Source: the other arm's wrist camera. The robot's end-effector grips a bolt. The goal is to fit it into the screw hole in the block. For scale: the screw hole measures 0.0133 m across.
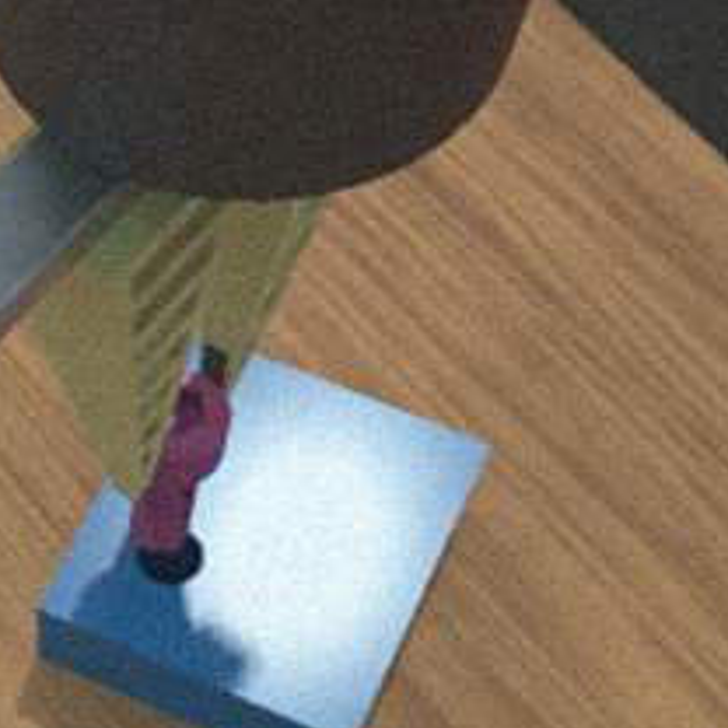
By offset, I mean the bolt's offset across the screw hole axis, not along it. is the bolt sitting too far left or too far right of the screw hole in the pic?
too far left

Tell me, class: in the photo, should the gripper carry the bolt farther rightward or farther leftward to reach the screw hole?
It should carry it farther rightward.

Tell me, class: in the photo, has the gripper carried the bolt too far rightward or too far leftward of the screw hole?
It has carried it too far leftward.

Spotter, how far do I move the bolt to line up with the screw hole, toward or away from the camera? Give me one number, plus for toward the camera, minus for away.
+5.1 mm
